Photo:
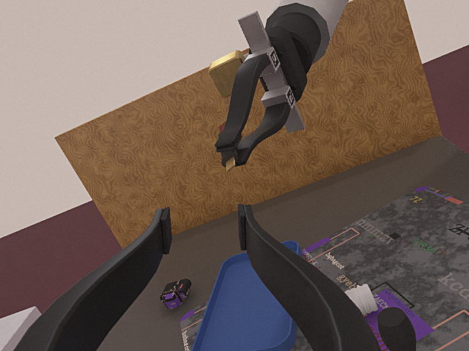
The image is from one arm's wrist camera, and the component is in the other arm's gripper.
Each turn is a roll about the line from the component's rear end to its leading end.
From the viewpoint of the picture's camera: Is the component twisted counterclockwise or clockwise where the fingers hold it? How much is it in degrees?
counterclockwise, 17 degrees
